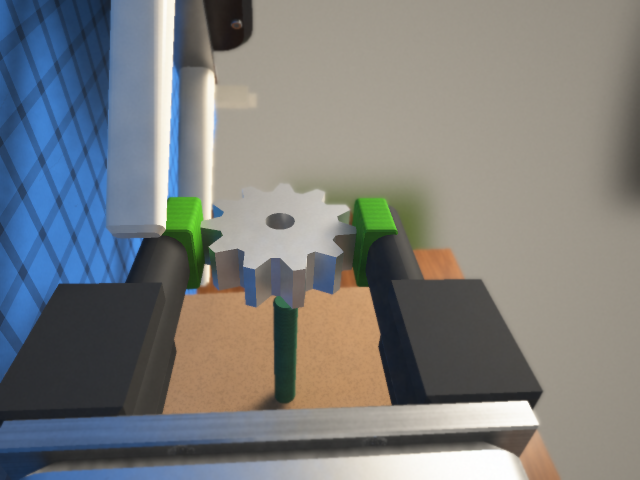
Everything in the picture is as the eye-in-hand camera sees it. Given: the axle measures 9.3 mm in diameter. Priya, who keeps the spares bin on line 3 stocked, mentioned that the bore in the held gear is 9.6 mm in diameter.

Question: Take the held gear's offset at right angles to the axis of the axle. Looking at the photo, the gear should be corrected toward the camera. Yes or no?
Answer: Yes

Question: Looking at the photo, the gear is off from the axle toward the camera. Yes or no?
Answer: No

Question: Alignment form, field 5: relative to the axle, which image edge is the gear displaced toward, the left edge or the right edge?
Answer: Left edge
